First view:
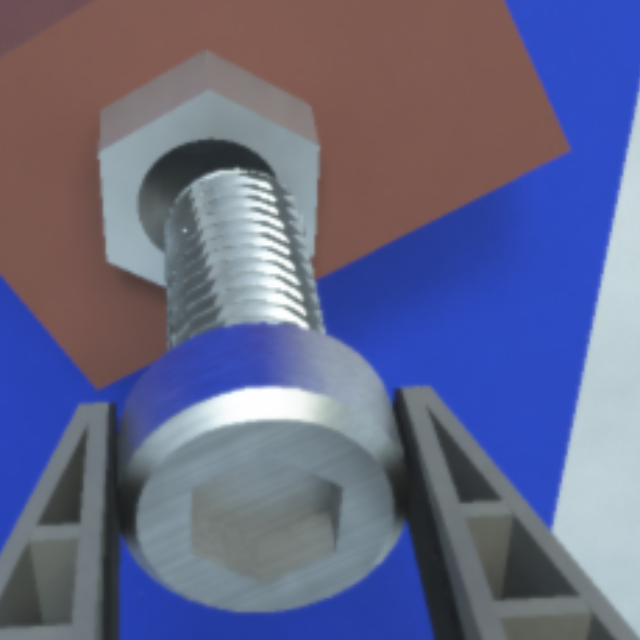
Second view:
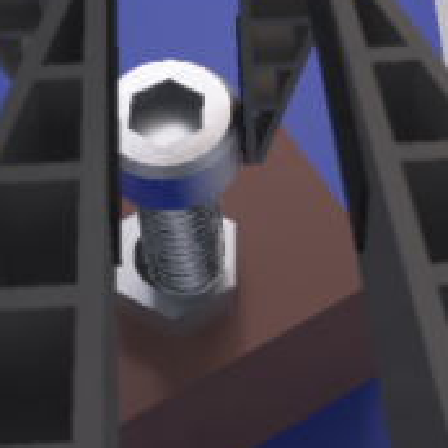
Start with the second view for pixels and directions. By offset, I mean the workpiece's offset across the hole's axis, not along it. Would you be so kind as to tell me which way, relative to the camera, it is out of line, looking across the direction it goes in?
Toward the camera

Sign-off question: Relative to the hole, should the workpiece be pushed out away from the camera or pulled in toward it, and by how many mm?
Out away from the camera, 3.5 mm

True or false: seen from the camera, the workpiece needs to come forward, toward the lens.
False

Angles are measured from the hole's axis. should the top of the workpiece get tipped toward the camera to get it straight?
yes

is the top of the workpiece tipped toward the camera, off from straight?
no

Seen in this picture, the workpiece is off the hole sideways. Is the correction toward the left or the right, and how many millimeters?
Toward the left, 2.8 mm
